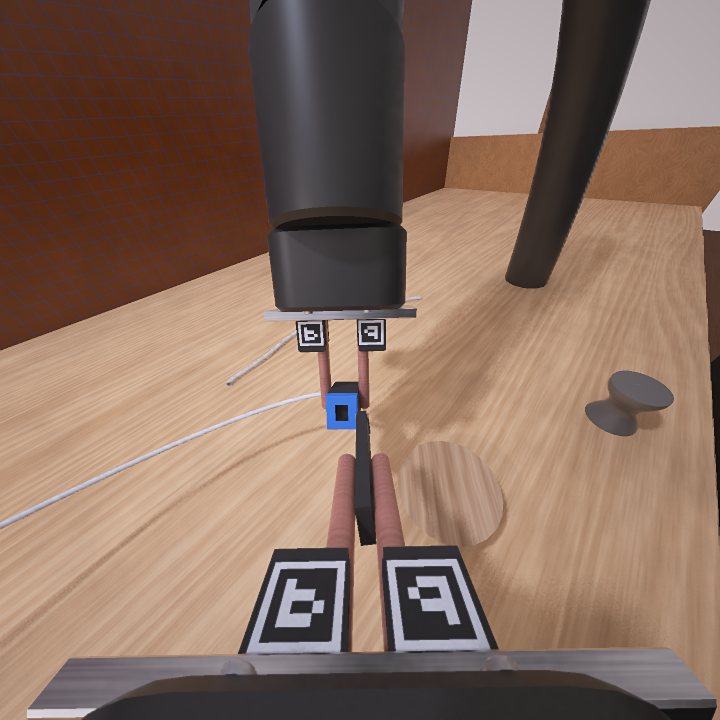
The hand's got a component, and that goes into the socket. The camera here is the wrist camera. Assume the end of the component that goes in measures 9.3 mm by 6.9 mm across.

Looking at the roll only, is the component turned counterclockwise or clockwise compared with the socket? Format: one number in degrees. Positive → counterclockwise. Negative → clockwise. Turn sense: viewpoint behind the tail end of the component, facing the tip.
6

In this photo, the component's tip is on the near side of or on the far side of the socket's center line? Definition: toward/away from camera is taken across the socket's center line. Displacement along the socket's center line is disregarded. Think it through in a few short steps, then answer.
Tip at (363, 419), socket at (341, 413)
Gap along the axis ≈ 12.0 mm
Pushed straight in, it lands at (363, 412)
Its miss has a component of 6.1 px to the near side
Scale that way ≈ 1.58 px/mm
Offset = 6.1 / 1.58 = 3.9 mm
Answer: near side

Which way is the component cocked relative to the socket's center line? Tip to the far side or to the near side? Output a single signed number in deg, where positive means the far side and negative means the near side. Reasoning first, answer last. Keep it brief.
If it were straight, the component would be seen about 21° from end-on
It's seen about 25° from end-on
Its tail end leans 25 - 21 = 4° to the far side, so its tip points to the near side
Answer: -4

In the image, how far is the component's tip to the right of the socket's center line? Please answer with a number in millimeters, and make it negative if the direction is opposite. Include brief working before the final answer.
Tip at (363, 419), socket at (341, 413)
Gap along the axis ≈ 12.0 mm
Pushed straight in, it lands at (363, 412)
Its miss has a component of 21.4 px right
Scale that way ≈ 1.64 px/mm
Offset = 21.4 / 1.64 = 13.0 mm
Answer: 13.0

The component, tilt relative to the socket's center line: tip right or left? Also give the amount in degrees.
left, 4 degrees

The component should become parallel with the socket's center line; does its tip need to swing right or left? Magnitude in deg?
right, 4 degrees

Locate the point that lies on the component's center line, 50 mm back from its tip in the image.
(364, 478)

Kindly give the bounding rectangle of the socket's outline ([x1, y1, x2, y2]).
[335, 405, 348, 420]

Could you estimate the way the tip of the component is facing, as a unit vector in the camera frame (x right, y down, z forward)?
[0.00, -0.21, 0.98]

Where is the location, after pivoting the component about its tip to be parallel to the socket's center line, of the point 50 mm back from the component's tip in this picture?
(357, 469)
